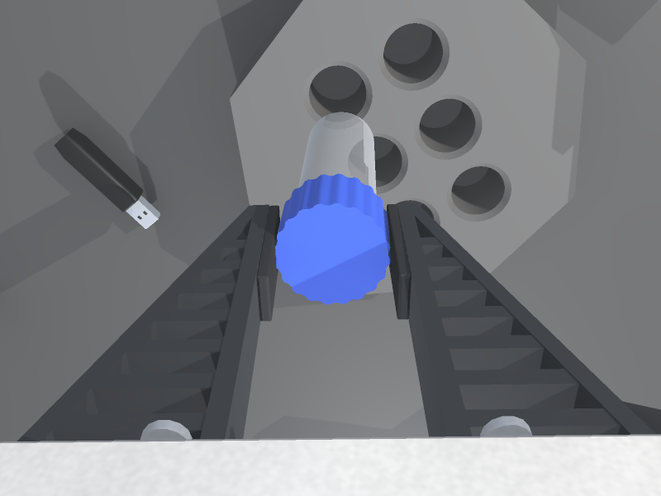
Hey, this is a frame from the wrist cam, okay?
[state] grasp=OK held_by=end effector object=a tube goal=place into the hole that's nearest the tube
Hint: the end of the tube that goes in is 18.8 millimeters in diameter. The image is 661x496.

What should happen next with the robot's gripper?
Swing the tube's back end 3° right, pivoting on its tip. Then push it straight in.
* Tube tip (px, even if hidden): (341, 142)
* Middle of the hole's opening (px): (337, 96)
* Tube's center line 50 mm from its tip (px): (334, 222)
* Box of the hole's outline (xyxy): [309, 67, 366, 123]
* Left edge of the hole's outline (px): (308, 97)
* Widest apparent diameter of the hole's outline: 58 px
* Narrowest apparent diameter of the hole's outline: 56 px
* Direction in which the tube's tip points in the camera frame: [0.04, -0.49, 0.87]
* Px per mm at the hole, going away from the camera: 2.8
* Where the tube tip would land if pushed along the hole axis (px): (339, 96)
